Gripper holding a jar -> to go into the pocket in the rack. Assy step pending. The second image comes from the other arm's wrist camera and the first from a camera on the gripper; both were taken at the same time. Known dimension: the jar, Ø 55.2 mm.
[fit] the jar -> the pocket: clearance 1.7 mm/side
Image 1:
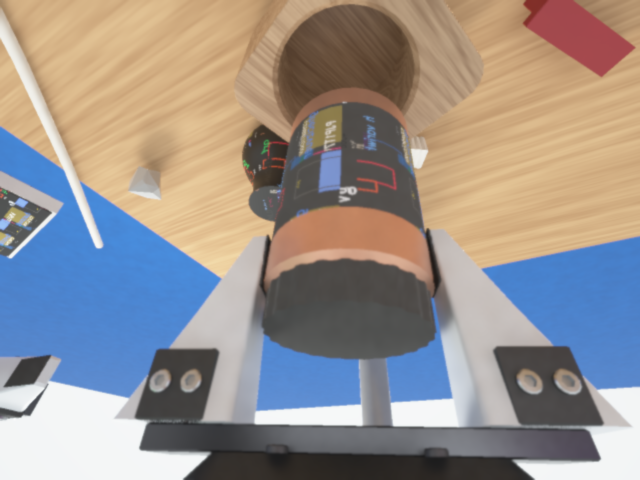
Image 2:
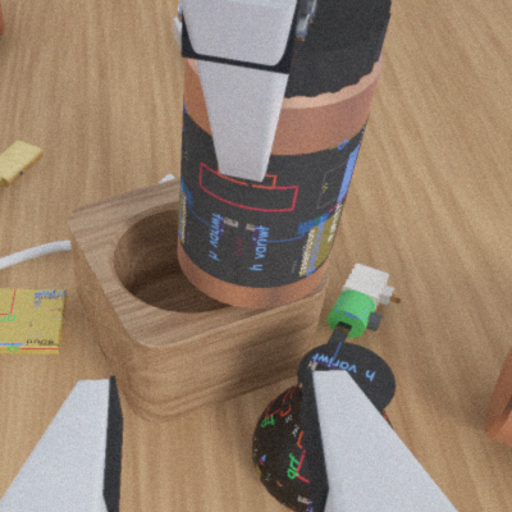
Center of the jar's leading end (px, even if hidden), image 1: (348, 141)
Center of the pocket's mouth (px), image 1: (345, 86)
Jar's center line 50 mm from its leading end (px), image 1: (347, 222)
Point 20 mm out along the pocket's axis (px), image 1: (346, 112)
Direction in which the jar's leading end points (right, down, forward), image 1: [0.06, -0.81, 0.58]
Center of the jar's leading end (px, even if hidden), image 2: (251, 255)
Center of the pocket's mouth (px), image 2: (189, 253)
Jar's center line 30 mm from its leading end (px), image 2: (261, 191)
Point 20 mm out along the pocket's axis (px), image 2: (190, 211)
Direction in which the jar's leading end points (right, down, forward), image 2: [0.01, 0.57, 0.82]
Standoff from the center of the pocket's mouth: 5 mm
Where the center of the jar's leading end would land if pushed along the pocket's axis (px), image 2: (250, 265)
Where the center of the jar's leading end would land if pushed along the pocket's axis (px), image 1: (347, 134)
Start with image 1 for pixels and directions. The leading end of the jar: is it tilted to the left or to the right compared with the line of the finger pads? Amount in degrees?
Right, 2 degrees
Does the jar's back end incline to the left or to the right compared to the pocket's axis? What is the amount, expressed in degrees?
Left, 2 degrees
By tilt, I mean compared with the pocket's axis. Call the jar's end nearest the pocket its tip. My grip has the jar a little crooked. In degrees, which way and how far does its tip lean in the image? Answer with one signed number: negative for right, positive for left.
-2°
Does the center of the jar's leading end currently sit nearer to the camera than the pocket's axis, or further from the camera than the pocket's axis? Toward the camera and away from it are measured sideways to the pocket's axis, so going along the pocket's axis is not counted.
Further
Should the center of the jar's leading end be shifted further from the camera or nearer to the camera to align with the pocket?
Nearer
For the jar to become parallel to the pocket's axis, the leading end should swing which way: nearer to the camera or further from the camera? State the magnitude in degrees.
Further, 1 degree
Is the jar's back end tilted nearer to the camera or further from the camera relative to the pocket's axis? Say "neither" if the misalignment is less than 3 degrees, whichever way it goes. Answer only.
neither
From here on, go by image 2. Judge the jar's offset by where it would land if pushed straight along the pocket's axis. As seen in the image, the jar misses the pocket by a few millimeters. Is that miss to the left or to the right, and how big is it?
To the right, 23 mm
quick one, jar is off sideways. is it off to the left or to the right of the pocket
to the right
